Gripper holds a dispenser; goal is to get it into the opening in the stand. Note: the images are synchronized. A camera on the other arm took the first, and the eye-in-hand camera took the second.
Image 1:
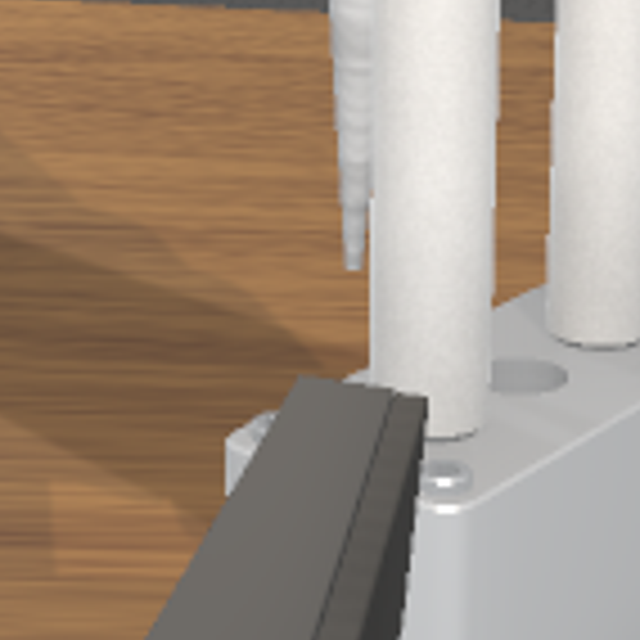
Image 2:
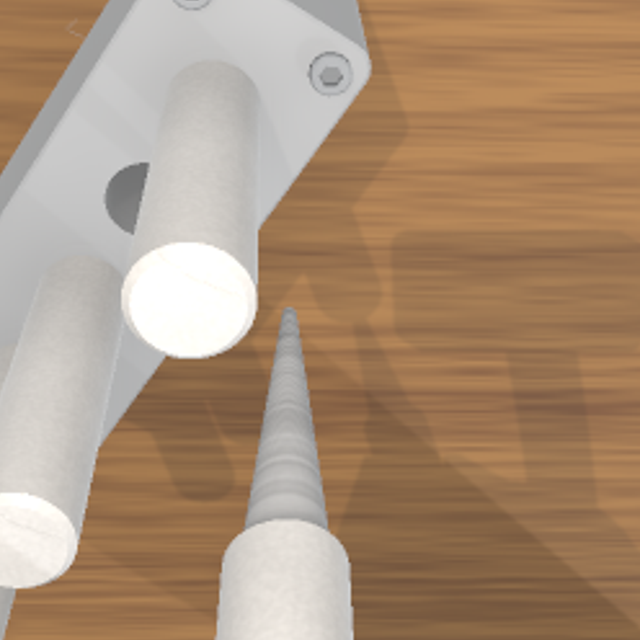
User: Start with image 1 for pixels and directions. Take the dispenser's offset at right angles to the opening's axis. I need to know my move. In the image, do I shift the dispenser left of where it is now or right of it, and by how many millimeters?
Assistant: Right of it, 21.3 mm
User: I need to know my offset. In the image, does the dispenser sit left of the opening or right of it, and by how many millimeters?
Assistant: Left of it, 21.3 mm
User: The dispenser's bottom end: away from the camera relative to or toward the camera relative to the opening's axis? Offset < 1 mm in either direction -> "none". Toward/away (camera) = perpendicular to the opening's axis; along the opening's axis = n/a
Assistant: away
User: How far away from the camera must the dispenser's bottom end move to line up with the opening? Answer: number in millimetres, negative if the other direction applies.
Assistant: -15.7
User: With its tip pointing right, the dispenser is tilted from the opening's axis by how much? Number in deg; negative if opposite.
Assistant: -1
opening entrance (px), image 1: (518, 375)
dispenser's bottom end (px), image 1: (353, 268)
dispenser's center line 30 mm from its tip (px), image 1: (359, 44)
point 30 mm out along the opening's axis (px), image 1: (525, 149)
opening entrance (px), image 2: (146, 200)
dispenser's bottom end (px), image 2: (289, 313)
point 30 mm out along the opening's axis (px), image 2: (124, 302)
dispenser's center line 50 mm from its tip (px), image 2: (286, 543)
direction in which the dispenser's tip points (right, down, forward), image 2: [-0.01, -0.42, 0.91]
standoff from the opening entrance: 8.6 mm
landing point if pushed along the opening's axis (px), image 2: (288, 284)
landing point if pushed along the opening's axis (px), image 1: (353, 329)
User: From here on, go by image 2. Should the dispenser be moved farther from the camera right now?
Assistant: No
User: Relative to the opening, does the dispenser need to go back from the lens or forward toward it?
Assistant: Forward toward the lens, 12.9 mm.
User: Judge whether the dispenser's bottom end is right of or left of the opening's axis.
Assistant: right
